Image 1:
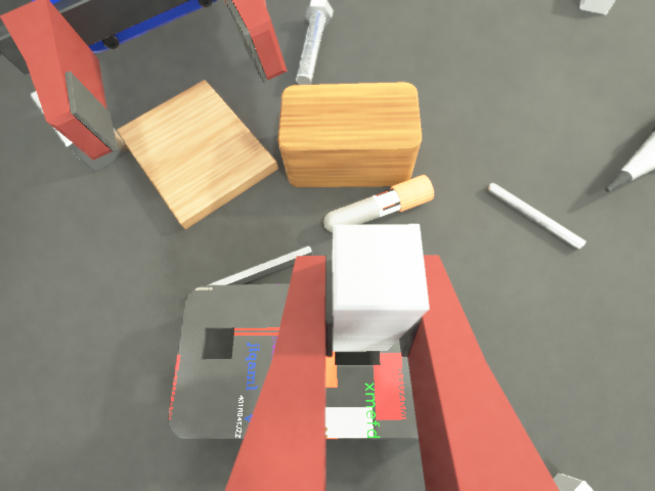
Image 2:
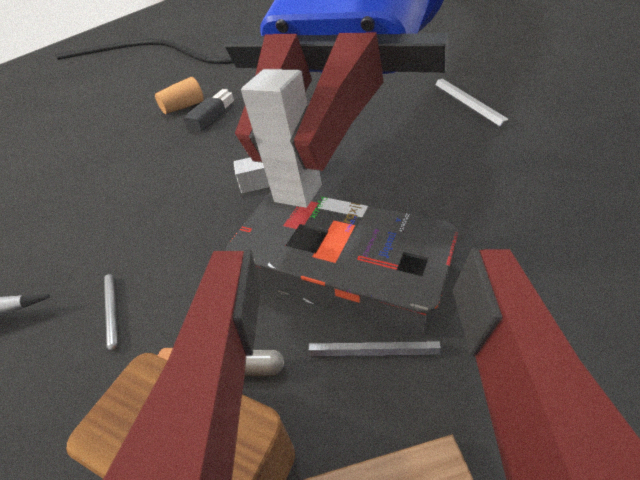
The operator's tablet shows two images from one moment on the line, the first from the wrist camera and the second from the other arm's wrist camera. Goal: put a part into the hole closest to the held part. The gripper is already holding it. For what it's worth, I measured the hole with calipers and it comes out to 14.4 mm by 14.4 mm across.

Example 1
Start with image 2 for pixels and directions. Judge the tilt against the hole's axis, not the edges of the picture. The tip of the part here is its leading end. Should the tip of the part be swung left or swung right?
It should be swung left.
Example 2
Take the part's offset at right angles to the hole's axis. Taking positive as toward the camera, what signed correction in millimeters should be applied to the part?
-0.8 mm
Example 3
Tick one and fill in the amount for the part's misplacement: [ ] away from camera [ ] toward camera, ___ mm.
Toward camera, 0.8 mm
